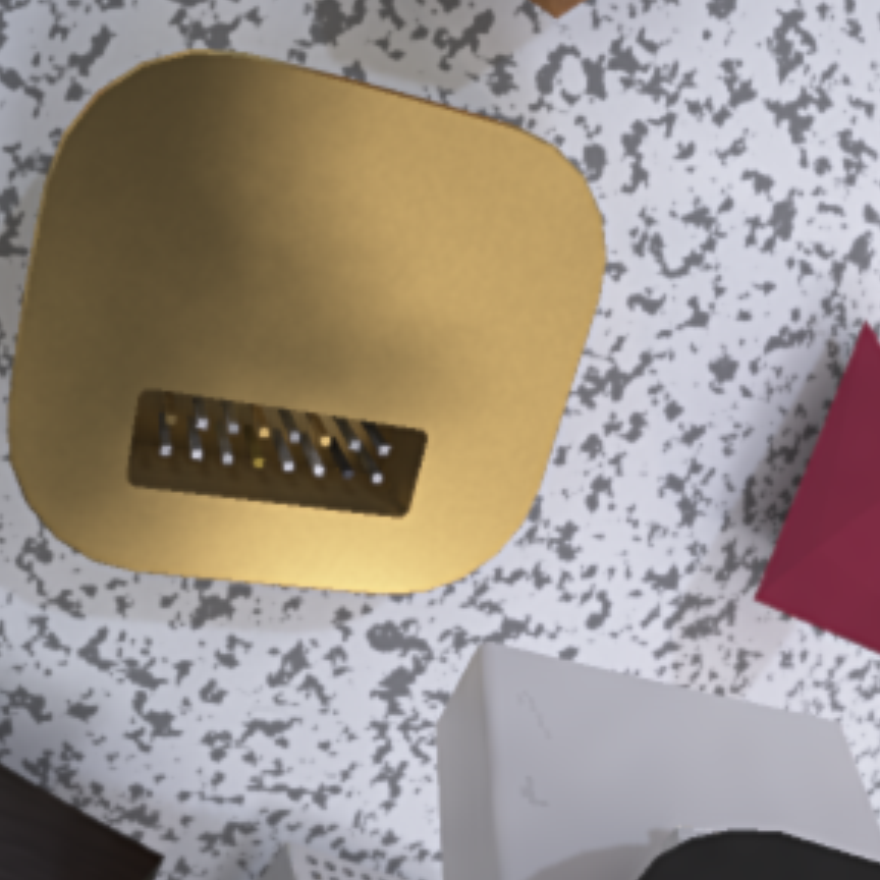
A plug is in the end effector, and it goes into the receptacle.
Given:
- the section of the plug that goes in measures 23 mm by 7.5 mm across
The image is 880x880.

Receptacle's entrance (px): (279, 456)
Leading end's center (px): (648, 725)
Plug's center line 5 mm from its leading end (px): (664, 796)
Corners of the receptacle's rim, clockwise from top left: (139, 387), (430, 430), (407, 519), (124, 485)
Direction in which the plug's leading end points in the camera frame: [-0.18, -0.63, 0.75]
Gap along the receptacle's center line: 33.6 mm
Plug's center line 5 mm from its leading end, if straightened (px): (691, 778)
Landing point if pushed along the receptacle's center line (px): (463, 490)
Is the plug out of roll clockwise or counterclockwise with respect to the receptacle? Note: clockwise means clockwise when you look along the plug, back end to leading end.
Clockwise
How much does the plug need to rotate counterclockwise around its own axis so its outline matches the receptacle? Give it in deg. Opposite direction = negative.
4
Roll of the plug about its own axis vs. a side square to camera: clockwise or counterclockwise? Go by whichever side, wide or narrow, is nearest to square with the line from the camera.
Clockwise
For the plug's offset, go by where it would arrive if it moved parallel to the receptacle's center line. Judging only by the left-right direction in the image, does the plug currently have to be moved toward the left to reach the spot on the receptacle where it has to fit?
Yes
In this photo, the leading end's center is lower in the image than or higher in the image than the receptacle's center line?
Lower
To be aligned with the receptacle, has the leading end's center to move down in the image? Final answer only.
No
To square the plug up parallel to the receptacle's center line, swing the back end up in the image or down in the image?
Up
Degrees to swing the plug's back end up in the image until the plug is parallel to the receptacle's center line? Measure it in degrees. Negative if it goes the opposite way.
11
